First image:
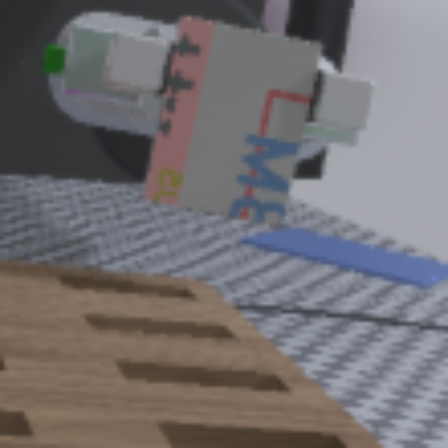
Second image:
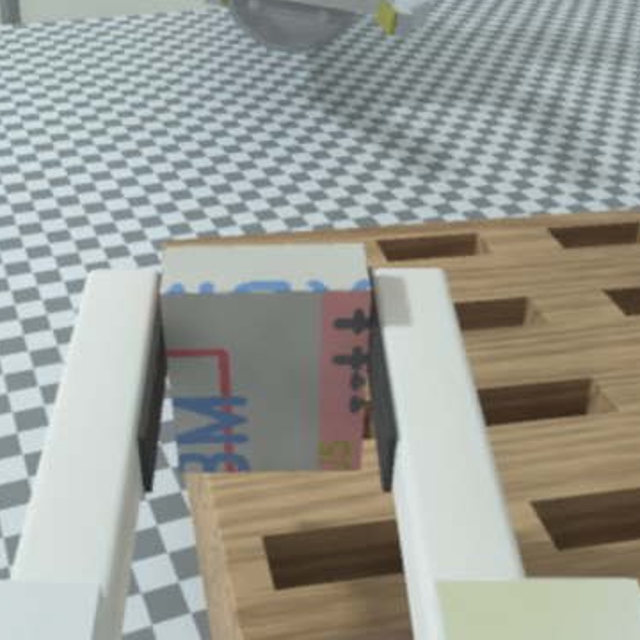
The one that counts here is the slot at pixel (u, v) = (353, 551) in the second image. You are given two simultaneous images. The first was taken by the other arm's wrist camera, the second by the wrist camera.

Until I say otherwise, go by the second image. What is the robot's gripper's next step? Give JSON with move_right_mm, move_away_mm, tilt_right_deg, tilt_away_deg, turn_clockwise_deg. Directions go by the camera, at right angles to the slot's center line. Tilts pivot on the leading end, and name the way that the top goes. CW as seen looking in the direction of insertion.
{"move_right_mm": 17.6, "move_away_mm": -2.8, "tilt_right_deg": 3, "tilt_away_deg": 6, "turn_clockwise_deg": -11}

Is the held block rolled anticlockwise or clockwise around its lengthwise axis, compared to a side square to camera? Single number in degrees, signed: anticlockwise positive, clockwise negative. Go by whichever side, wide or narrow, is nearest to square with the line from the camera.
-0.8
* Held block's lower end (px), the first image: x=210, y=211
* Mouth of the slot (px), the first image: x=126, y=287
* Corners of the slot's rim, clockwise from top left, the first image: x=55, y=274, x=185, y=286, x=199, y=299, x=64, y=287
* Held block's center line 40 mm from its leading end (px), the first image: x=247, y=43
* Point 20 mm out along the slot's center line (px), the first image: x=138, y=207
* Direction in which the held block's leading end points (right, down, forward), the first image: [-0.20, 0.96, 0.20]
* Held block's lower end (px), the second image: x=269, y=446
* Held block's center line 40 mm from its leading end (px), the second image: x=265, y=280
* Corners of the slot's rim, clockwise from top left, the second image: x=261, y=536, x=424, y=515, x=447, y=566, x=274, y=591
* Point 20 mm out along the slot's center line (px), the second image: x=361, y=475
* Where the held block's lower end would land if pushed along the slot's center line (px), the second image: x=265, y=530
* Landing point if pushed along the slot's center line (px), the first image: x=196, y=300
